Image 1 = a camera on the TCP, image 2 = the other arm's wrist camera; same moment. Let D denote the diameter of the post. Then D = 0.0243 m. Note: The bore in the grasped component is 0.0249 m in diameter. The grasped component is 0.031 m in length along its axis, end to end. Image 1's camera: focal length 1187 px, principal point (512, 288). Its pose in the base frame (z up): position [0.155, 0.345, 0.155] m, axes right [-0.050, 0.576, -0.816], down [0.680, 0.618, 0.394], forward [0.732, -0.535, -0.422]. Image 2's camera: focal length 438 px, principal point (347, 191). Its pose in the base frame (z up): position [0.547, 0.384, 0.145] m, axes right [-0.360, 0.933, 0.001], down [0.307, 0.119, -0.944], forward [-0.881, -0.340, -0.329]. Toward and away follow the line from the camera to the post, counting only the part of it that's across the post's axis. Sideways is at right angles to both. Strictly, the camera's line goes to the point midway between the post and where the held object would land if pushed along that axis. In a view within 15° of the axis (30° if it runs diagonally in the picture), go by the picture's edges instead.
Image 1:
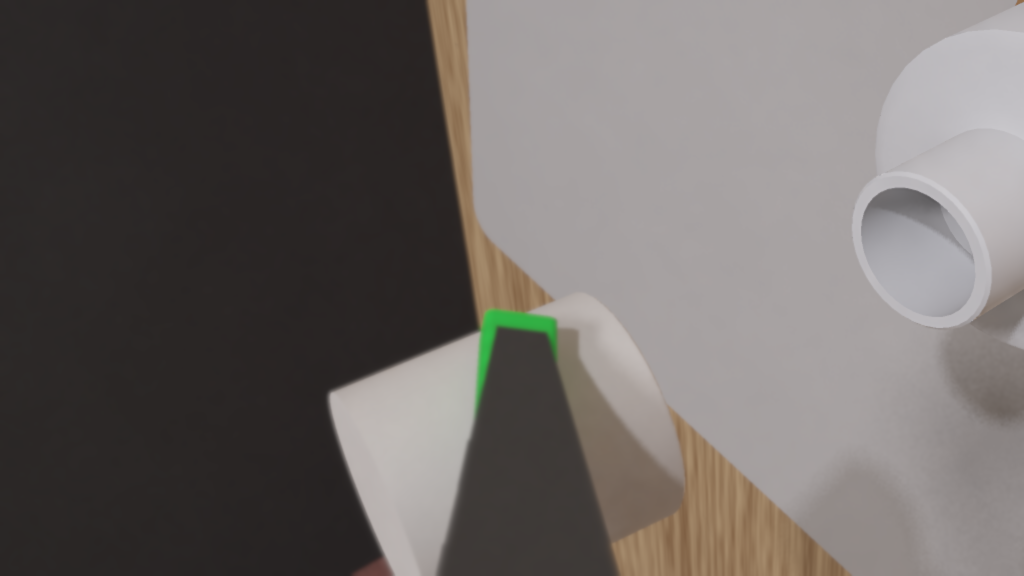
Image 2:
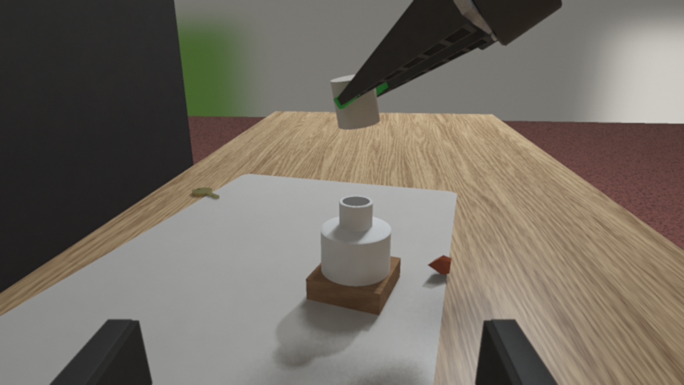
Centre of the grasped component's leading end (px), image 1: (621, 402)
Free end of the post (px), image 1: (915, 253)
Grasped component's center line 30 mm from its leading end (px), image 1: (390, 505)
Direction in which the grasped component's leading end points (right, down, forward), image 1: [0.89, -0.36, 0.28]
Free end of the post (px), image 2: (356, 201)
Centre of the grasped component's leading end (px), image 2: (359, 124)
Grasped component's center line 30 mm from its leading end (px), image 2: (352, 79)
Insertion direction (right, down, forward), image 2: [0.00, 0.94, 0.33]
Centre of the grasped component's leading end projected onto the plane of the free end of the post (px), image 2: (358, 199)
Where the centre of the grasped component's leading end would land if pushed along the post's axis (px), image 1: (926, 232)

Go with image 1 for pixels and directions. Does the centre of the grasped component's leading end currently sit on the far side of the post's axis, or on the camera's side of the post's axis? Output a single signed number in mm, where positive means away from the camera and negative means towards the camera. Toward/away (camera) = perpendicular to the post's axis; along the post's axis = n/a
-3.9

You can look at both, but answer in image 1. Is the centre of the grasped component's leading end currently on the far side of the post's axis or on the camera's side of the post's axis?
Camera's side

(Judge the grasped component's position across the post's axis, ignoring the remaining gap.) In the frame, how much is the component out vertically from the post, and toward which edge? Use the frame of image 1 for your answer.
1.8 mm, toward the top edge

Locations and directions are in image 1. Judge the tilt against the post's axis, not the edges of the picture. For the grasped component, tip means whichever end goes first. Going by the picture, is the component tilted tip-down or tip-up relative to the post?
tip-down

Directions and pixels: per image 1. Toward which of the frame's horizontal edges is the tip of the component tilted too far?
Toward the bottom edge

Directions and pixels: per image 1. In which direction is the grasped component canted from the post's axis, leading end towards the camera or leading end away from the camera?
Towards

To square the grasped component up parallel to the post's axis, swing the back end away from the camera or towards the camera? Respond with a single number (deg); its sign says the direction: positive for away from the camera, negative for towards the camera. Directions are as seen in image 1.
-8

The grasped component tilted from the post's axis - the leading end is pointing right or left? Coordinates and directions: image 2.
Right

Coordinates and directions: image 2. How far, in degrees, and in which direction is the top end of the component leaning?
9° to the left
